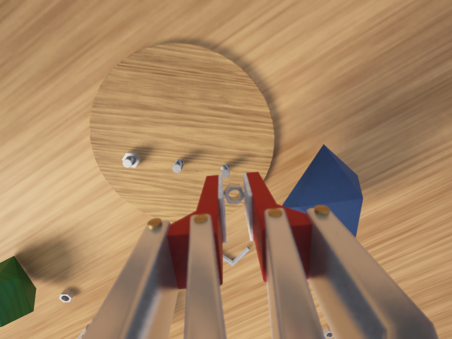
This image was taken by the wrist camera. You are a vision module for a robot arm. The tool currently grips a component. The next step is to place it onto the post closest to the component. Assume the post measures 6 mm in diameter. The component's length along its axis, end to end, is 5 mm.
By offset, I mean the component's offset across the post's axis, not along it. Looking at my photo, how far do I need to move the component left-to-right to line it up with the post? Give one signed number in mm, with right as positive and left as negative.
-4 mm

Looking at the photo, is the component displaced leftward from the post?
No

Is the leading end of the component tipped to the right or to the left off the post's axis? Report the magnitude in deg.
Hard to tell from this view: probably between 23° left and 7° right. I'd look again from closer, or from another side.

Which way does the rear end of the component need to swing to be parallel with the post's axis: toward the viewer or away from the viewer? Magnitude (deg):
Unclear from this view: somewhere between 14° toward and 19° away. A closer look or another angle would help.
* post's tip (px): [225, 174]
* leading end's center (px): [233, 191]
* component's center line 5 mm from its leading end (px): [234, 195]
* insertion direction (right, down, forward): [-0.02, -0.36, 0.93]
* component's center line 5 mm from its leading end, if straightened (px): [233, 195]
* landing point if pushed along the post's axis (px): [231, 172]
